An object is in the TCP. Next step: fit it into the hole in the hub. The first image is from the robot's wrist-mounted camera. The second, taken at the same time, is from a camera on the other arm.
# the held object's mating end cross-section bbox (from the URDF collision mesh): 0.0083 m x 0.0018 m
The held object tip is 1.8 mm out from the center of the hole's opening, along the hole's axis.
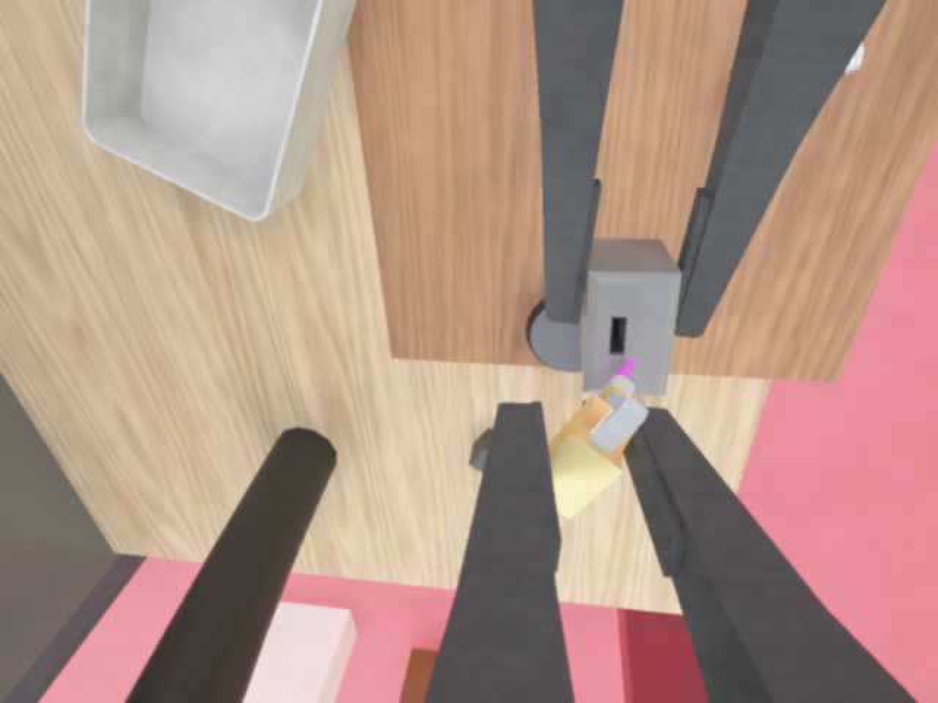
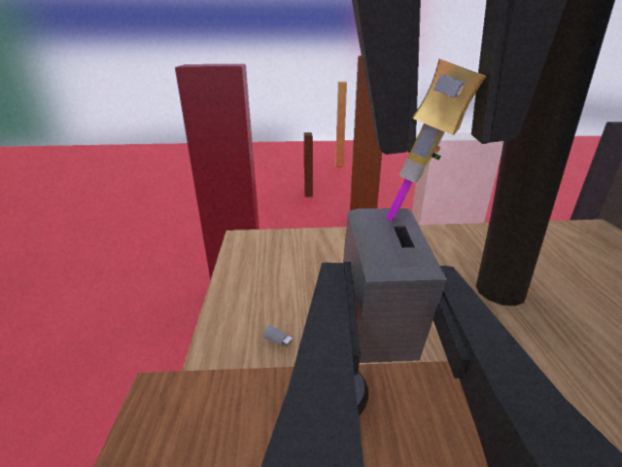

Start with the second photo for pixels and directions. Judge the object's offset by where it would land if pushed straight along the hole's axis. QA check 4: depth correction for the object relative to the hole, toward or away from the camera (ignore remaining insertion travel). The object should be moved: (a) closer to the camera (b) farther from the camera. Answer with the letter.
a
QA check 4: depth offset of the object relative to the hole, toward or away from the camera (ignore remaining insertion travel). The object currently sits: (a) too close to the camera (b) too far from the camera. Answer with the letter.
b
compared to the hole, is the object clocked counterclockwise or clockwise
clockwise
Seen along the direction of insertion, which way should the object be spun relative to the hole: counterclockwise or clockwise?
It should be spun counterclockwise.
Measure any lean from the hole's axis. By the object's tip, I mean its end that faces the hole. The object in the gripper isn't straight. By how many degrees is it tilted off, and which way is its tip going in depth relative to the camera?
10.3°, tip toward the camera
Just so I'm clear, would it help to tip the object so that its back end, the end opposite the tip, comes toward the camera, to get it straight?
Yes
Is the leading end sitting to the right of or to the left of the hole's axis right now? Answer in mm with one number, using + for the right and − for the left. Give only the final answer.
-4.6
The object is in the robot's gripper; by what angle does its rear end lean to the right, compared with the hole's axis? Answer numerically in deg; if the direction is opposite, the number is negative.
14.2
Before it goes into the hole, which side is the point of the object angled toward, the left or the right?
It's angled toward the left.
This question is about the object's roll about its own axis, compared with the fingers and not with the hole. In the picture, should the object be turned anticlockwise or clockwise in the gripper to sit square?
anticlockwise
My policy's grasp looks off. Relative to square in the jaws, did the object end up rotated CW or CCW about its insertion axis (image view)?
CW
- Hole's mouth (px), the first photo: (617, 336)
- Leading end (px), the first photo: (623, 369)
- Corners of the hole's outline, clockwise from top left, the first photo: (613, 318), (625, 318), (622, 353), (610, 353)
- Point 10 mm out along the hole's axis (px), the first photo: (620, 352)
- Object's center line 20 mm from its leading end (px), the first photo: (602, 412)
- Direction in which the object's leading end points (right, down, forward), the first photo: [0.45, -0.45, 0.77]
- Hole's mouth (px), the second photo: (403, 236)
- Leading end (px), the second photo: (391, 215)
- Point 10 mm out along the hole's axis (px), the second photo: (409, 207)
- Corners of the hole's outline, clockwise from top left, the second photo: (394, 227), (404, 227), (413, 246), (403, 246)
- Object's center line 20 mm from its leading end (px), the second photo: (421, 155)
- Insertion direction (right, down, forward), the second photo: [-0.02, 0.80, 0.60]
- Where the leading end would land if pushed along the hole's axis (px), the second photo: (390, 220)
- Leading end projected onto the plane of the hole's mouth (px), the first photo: (623, 366)
